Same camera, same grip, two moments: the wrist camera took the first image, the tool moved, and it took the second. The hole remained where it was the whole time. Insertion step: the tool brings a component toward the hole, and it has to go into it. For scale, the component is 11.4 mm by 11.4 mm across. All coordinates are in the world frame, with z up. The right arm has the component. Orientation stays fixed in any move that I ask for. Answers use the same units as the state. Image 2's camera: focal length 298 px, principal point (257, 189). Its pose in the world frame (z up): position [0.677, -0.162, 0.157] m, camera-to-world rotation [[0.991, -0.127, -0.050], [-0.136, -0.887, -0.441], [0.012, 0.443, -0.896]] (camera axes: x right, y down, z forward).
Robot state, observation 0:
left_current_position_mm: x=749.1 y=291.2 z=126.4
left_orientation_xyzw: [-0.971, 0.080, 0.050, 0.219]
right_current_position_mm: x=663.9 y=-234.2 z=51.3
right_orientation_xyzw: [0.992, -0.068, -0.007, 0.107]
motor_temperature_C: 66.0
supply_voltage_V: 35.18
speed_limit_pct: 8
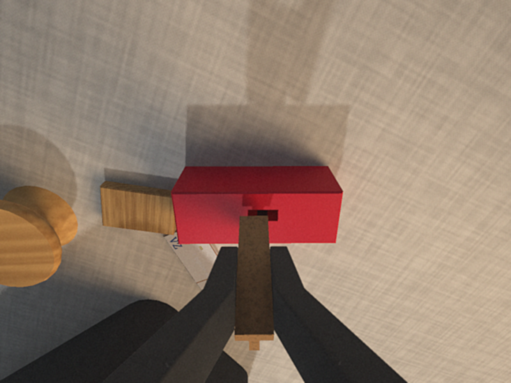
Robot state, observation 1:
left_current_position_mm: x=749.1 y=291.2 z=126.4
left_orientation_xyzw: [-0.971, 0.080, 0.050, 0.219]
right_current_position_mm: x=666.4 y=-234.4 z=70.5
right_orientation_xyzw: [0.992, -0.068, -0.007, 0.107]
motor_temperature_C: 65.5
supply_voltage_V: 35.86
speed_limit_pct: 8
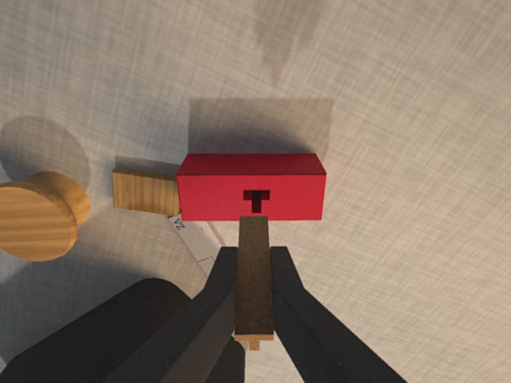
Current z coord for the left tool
126.4 mm
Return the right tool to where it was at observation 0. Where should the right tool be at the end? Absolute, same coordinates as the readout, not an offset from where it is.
x=663.9 y=-234.2 z=51.3
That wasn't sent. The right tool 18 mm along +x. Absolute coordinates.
x=684.4 y=-234.4 z=70.5
